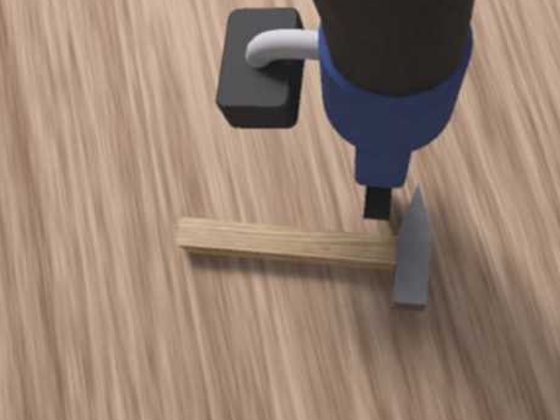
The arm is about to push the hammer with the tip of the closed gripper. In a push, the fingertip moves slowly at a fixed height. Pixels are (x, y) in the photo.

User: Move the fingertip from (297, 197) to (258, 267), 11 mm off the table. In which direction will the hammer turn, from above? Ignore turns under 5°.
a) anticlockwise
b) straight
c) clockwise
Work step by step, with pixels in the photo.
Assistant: In the photo, it goes mostly down.
The center of mass is at (398, 256).
The push's line passes left of the center of mass.
Pushing down, left of the center of mass, turns it counterclockwise.
Answer: a
